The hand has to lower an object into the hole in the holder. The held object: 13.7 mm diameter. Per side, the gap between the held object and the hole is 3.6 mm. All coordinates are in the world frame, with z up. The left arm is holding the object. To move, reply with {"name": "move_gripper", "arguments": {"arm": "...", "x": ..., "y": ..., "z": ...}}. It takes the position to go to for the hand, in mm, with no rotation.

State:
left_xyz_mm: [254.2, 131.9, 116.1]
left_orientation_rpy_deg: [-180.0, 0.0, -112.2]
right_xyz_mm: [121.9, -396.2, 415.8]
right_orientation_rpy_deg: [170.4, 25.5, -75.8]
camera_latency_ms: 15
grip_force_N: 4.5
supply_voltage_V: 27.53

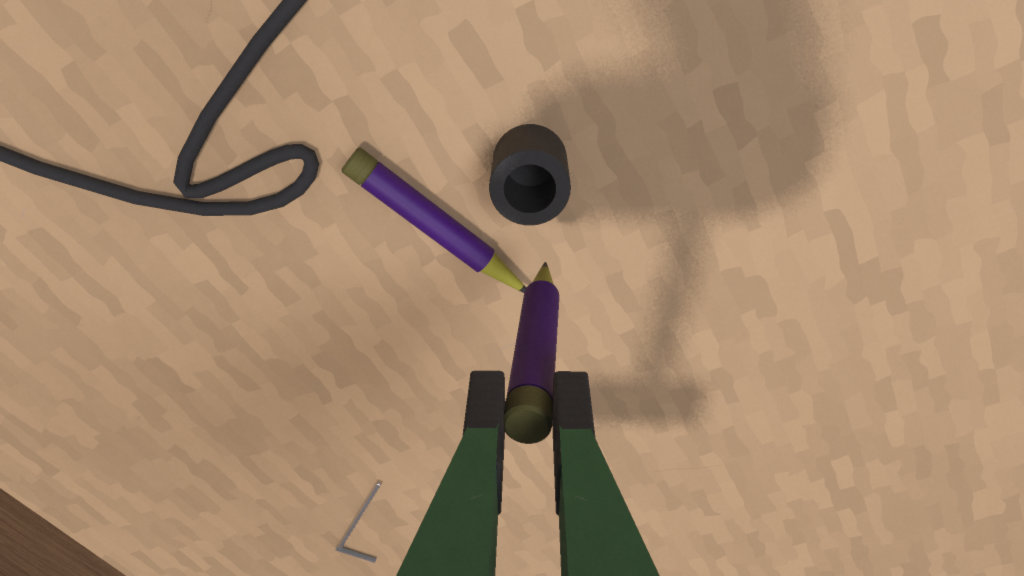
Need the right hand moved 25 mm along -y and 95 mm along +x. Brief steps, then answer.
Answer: Now at [121.9, -396.2, 415.8]
Move by [95.0, -25.0, 0.0]
x: 121.9 + 95.0 = 216.9
y: -396.2 - 25.0 = -421.2
z: 415.8 + 0.0 = 415.8
Answer: {"name": "move_gripper", "arguments": {"arm": "right", "x": 216.9, "y": -421.2, "z": 415.8}}
